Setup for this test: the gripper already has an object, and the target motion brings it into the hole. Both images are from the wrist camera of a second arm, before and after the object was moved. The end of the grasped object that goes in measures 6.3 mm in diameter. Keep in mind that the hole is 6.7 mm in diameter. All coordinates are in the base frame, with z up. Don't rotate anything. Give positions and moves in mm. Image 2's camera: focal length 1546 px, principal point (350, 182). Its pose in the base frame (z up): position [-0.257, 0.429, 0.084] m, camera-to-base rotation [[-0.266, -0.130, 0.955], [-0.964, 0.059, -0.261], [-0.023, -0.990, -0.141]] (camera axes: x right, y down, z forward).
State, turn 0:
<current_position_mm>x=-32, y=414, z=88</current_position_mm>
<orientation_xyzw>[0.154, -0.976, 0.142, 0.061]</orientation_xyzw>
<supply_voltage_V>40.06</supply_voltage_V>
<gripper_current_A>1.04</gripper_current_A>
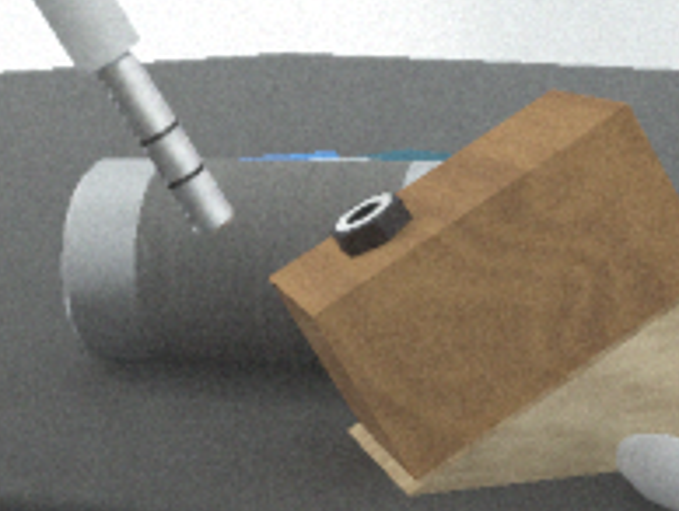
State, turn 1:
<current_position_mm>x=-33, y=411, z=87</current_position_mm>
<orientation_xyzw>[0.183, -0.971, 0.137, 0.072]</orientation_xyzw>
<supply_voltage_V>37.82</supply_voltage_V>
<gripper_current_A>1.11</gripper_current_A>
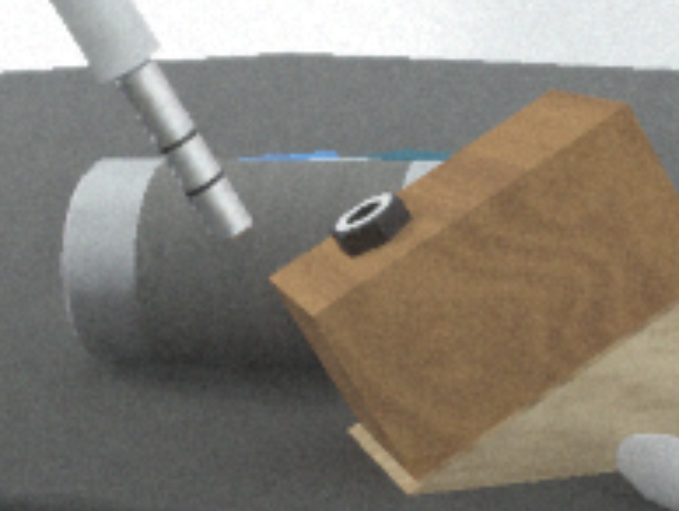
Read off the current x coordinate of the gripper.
-33 mm
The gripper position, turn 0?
x=-32, y=414, z=88
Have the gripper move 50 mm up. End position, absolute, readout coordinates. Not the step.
x=-33, y=411, z=137
